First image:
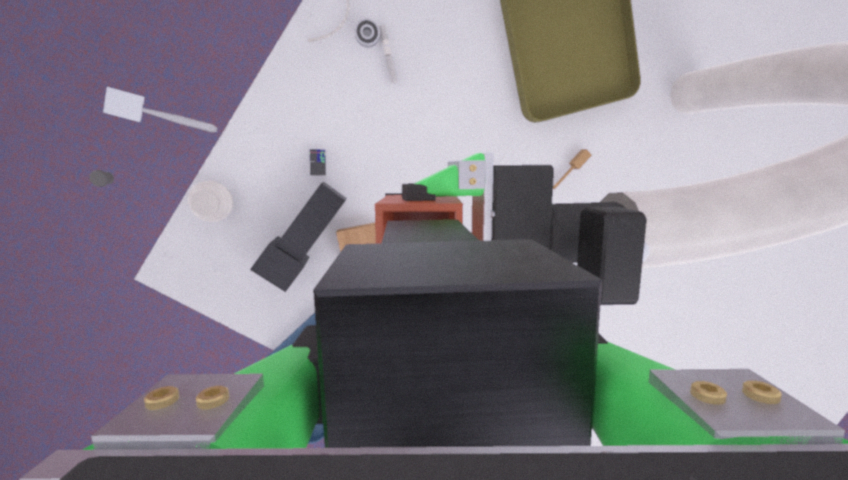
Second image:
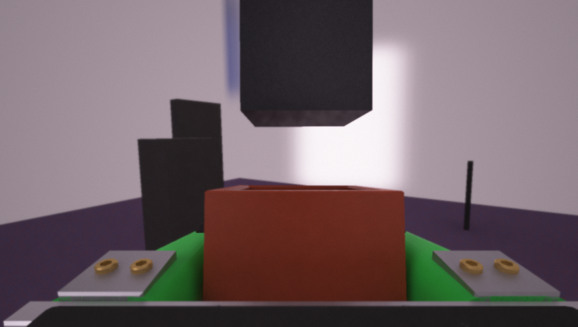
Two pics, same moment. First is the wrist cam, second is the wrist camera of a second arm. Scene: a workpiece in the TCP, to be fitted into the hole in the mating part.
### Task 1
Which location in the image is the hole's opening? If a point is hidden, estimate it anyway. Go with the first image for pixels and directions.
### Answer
(419, 247)
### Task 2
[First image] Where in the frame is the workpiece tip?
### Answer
(423, 254)
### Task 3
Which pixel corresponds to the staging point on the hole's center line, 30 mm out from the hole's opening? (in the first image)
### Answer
(417, 258)
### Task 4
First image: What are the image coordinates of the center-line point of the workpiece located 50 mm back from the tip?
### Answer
(429, 281)
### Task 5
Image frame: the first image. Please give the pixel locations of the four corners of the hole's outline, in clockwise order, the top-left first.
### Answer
(382, 211), (455, 211), (454, 281), (384, 281)
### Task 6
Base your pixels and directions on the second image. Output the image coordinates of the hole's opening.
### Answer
(300, 187)
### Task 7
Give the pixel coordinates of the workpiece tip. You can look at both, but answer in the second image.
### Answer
(302, 120)
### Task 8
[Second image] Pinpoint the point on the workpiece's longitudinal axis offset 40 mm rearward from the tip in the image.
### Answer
(302, 3)
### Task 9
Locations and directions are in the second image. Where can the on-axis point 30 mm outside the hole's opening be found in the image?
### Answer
(300, 102)
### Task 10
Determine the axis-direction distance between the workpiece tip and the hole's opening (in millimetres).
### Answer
23 mm
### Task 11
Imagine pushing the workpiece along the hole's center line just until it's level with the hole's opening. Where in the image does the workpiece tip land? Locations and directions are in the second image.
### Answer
(302, 187)
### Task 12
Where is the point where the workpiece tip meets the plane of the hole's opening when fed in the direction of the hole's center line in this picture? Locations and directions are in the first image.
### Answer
(424, 246)
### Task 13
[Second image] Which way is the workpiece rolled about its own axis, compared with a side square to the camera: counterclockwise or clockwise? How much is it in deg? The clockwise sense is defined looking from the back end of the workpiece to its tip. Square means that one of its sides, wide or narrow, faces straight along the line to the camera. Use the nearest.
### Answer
counterclockwise, 4°
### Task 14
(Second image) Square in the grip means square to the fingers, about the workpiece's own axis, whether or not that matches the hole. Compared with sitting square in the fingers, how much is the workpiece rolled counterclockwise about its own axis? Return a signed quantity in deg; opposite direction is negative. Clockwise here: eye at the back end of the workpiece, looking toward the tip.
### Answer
0
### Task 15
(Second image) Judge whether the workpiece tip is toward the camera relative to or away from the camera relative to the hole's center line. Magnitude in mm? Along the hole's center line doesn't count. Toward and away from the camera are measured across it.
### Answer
toward, 3 mm
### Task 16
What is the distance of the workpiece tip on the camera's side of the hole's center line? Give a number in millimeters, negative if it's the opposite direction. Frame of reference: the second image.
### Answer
3
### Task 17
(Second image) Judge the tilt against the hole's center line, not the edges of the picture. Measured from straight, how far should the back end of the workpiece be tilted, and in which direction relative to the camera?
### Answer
4°, away from the camera
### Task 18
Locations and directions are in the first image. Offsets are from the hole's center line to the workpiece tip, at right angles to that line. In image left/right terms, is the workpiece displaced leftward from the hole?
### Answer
No
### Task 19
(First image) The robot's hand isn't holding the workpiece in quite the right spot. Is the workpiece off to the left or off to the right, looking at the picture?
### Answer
It's off to the right.
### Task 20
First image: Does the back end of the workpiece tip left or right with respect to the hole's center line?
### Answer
right
